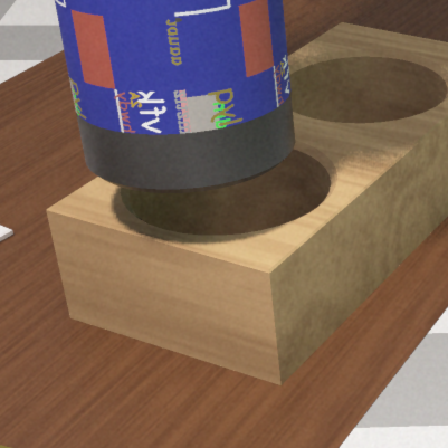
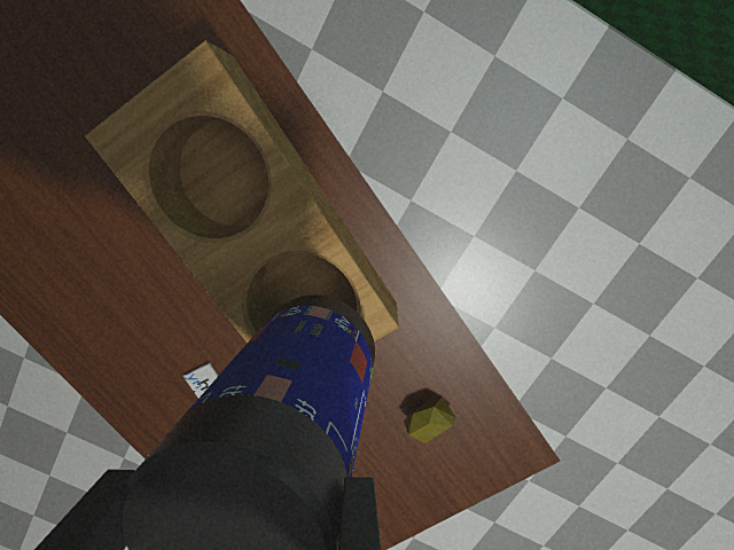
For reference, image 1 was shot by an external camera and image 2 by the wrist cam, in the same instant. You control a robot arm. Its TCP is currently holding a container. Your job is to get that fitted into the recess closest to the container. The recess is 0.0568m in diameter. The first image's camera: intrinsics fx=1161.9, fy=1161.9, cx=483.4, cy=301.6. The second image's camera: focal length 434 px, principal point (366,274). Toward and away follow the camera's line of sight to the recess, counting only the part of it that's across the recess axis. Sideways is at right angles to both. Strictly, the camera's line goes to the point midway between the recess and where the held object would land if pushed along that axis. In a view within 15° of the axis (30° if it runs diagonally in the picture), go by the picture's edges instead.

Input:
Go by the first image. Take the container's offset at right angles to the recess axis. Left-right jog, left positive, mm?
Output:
-9.1 mm
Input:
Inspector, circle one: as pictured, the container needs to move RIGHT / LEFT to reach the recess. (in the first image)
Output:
Right
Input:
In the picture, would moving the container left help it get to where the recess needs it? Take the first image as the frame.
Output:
No
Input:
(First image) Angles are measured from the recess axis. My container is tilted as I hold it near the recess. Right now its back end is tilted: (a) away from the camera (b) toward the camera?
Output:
a
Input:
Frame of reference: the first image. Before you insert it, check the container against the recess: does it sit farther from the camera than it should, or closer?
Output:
Closer
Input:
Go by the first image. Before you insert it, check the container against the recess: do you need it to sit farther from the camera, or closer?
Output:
Farther
